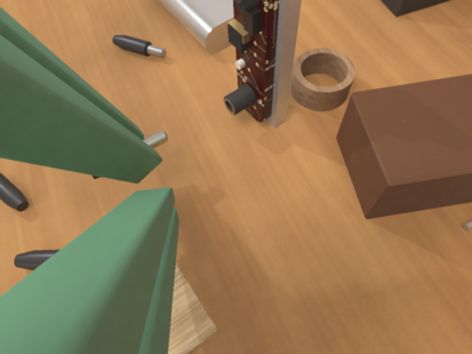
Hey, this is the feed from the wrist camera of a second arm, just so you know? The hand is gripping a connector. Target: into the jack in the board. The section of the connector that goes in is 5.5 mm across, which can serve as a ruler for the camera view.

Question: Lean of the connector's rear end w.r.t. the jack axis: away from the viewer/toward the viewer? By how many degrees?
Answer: Toward, 5°

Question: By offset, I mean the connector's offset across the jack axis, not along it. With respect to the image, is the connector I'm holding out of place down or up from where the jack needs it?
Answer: up

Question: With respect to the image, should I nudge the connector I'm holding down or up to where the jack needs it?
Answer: down

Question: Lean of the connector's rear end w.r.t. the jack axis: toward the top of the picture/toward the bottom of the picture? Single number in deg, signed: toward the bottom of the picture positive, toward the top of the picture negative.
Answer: -4

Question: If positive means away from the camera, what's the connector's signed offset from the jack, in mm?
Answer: -4.3 mm

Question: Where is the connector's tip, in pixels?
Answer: (165, 135)

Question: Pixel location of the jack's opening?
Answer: (229, 106)

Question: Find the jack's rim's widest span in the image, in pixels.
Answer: 13 px

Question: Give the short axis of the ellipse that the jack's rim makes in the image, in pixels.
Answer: 4 px

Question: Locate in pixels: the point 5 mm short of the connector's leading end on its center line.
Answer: (155, 140)

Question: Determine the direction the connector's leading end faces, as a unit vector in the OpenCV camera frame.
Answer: [0.81, -0.48, 0.34]

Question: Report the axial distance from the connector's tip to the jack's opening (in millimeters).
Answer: 33.2 mm

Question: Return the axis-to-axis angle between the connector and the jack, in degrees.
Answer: 6°

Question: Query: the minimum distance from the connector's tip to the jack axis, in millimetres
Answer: 5.5 mm
